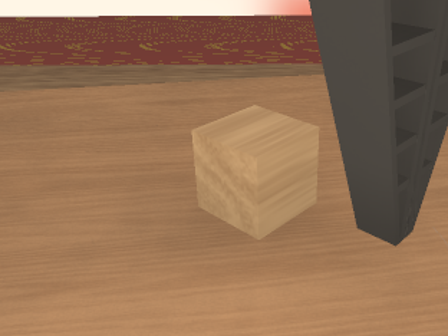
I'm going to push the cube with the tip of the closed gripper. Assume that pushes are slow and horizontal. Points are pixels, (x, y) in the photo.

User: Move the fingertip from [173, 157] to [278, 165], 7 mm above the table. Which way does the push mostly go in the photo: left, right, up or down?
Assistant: right

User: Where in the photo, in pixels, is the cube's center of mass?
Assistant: [256, 168]

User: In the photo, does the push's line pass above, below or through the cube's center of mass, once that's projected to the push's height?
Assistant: Above it

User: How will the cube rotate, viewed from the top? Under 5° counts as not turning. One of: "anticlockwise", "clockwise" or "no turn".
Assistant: clockwise
